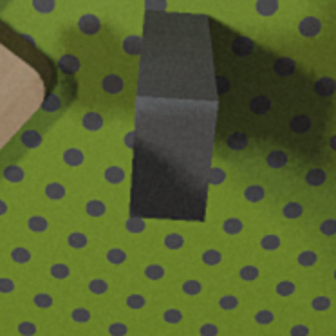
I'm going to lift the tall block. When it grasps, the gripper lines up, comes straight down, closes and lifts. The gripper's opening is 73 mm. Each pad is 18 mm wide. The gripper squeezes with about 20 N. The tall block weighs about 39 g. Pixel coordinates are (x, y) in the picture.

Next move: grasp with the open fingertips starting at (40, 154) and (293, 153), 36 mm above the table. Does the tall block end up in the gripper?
Yes.
